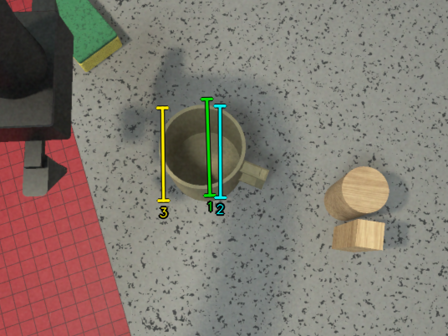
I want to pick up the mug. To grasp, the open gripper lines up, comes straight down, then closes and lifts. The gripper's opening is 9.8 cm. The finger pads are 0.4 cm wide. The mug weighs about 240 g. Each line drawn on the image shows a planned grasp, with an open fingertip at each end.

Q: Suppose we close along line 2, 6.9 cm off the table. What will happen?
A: It's held firmly, and lifts cleanly.
